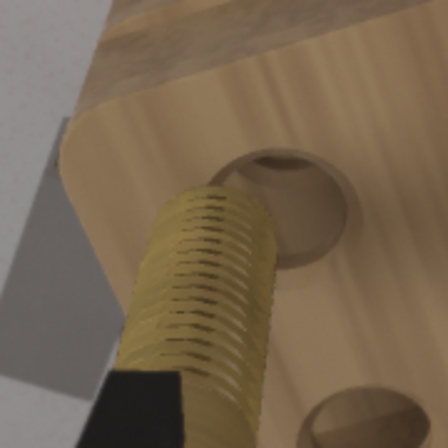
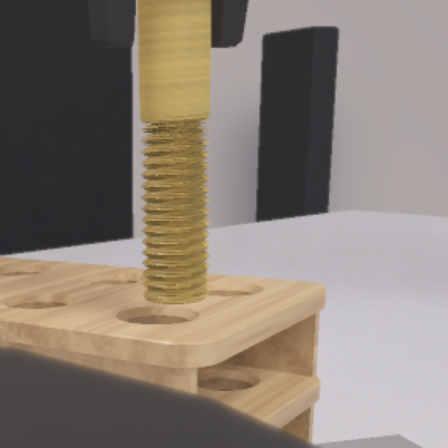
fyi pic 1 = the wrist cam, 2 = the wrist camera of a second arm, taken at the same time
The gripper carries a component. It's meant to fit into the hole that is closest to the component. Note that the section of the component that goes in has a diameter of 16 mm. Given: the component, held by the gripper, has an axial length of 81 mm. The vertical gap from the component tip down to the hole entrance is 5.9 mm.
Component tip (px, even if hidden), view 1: [215, 239]
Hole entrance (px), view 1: [280, 221]
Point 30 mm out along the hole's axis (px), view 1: [272, 362]
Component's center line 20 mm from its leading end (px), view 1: [198, 327]
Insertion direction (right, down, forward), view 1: [-0.03, -0.45, 0.89]
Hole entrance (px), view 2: [157, 314]
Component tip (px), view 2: [176, 296]
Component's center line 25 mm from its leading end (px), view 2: [175, 191]
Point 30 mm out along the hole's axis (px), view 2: [157, 192]
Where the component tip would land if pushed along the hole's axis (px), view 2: [175, 320]
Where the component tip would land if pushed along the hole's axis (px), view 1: [218, 215]

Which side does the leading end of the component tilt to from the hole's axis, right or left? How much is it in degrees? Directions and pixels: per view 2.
1° right

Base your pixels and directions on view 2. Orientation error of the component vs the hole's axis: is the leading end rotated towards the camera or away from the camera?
Away

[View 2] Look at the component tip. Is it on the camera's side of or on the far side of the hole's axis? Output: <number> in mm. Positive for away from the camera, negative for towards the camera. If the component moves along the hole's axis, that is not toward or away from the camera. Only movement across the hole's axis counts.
-6

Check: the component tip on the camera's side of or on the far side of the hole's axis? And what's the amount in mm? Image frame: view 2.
6 mm to the camera's side

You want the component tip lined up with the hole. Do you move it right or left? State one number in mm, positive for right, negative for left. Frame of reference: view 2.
-4
